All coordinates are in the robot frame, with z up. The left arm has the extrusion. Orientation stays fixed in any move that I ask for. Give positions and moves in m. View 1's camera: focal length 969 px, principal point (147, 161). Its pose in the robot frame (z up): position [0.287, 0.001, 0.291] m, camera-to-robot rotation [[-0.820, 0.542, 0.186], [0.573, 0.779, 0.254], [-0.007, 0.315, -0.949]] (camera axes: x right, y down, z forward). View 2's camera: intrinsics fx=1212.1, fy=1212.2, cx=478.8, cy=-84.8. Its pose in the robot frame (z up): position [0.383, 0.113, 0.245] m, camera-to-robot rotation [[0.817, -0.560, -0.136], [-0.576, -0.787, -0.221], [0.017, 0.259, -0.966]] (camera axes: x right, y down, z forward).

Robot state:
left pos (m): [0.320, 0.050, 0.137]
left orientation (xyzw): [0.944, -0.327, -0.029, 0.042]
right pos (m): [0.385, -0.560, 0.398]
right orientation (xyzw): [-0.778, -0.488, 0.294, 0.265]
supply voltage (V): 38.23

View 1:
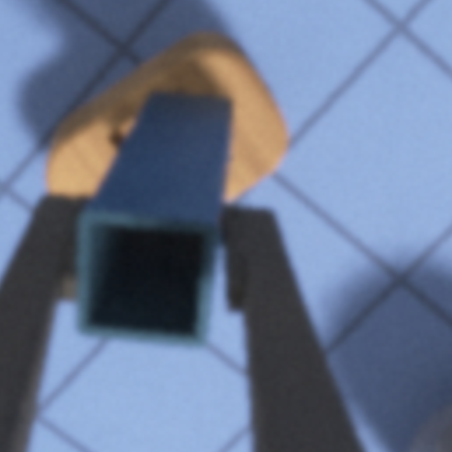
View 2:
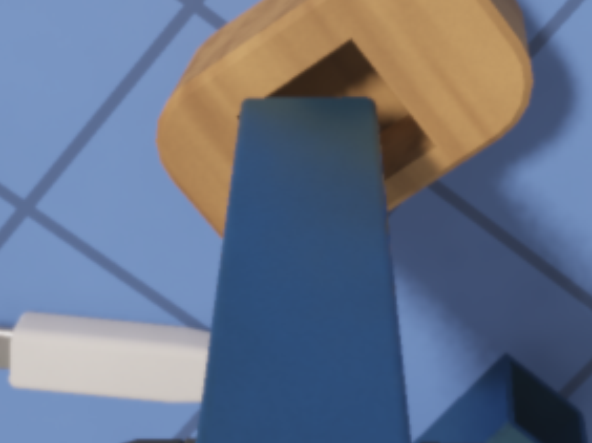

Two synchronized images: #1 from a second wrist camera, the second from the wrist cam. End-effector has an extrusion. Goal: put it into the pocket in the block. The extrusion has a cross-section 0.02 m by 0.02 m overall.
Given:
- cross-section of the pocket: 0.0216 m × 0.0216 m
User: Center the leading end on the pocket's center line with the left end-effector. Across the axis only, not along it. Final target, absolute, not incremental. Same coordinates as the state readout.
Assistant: [0.325, 0.050, 0.137]
